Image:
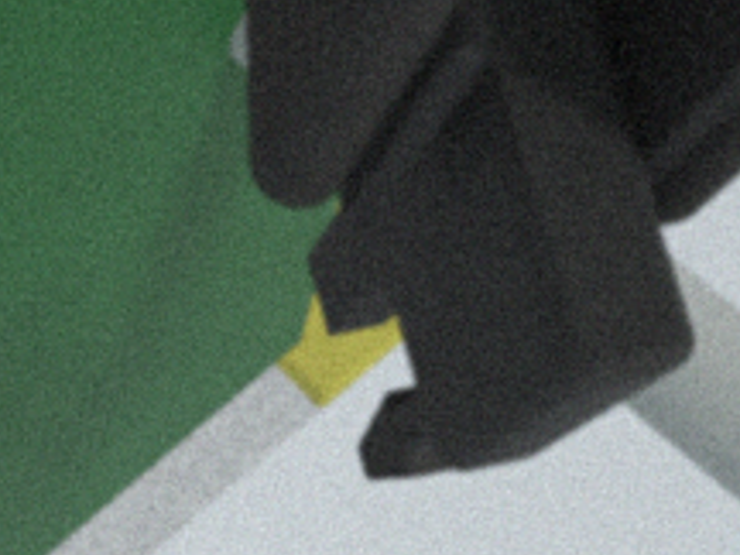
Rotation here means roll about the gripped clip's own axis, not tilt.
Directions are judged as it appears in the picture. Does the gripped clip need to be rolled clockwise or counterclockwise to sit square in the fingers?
Clockwise

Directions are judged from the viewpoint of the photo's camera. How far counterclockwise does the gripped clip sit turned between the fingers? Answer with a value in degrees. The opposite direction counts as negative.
14

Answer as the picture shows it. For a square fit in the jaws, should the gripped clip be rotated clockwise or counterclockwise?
Clockwise
